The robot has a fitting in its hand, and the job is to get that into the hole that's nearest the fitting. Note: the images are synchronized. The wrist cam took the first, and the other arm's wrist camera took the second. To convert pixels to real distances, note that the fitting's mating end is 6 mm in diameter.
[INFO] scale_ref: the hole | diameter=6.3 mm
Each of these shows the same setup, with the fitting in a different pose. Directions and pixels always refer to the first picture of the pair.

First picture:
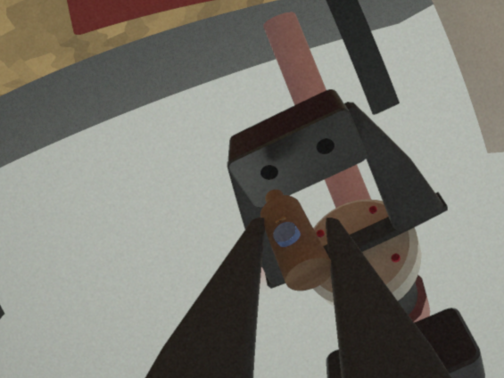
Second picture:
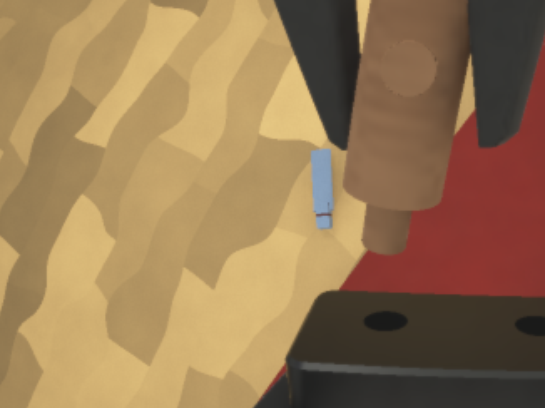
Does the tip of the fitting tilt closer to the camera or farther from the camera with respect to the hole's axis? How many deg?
1° closer
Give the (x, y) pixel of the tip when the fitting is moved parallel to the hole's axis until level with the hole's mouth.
(271, 175)

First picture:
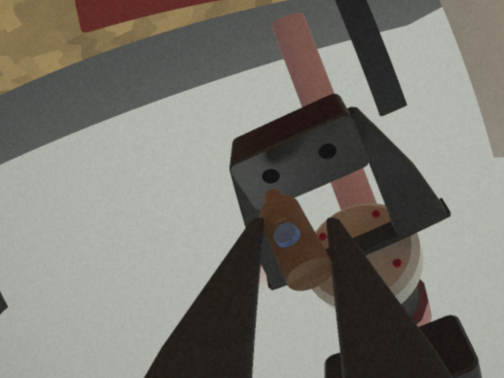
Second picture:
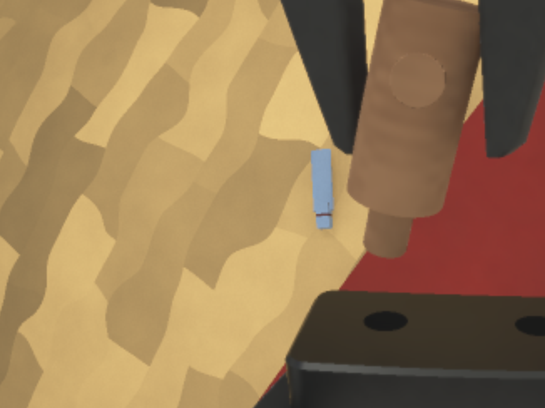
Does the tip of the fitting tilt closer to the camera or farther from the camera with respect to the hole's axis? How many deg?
2° closer
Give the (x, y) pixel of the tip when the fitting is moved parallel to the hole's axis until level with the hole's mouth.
(270, 176)

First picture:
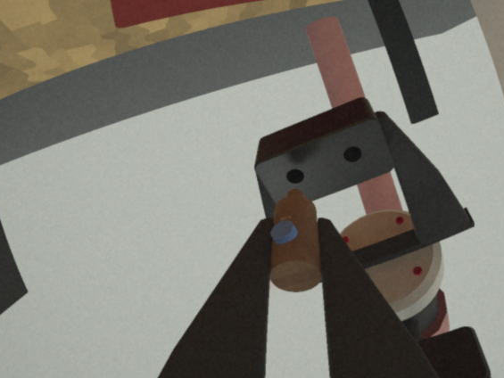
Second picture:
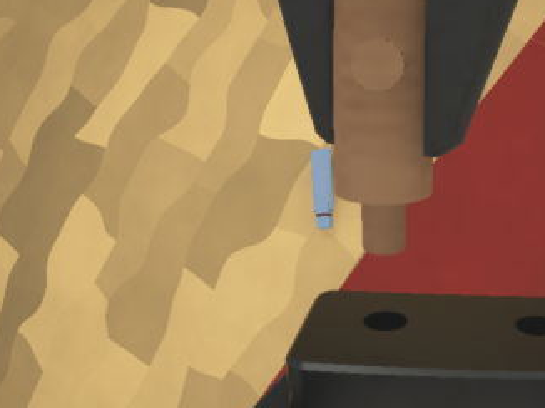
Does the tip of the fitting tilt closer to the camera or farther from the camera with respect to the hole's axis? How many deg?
0°
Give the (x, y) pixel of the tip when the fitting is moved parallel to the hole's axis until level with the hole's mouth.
(295, 176)

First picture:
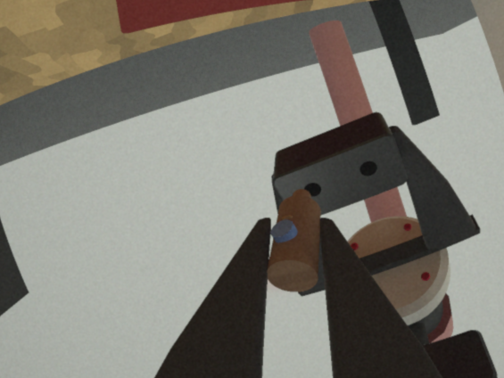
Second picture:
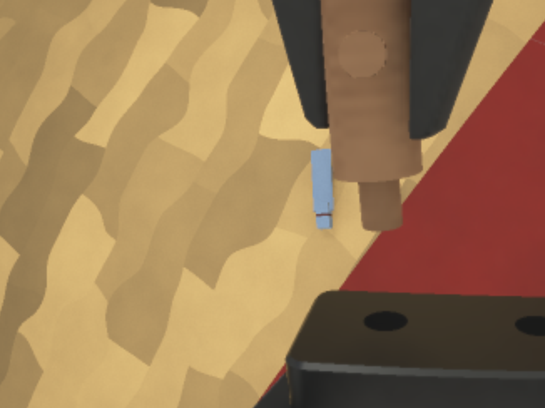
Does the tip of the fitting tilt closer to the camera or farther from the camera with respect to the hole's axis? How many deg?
0°
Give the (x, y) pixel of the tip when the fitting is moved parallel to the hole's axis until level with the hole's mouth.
(301, 175)

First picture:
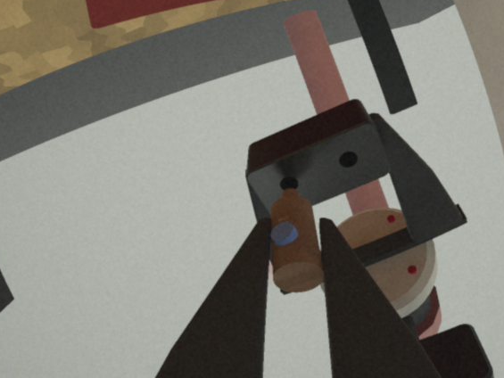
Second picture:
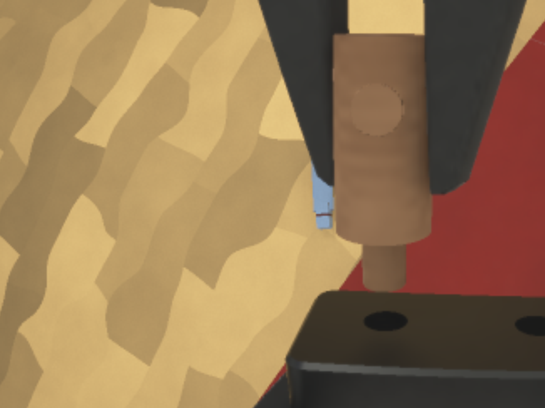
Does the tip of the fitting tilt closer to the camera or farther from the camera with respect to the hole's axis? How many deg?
0°
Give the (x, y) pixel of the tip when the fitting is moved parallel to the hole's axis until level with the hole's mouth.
(289, 184)
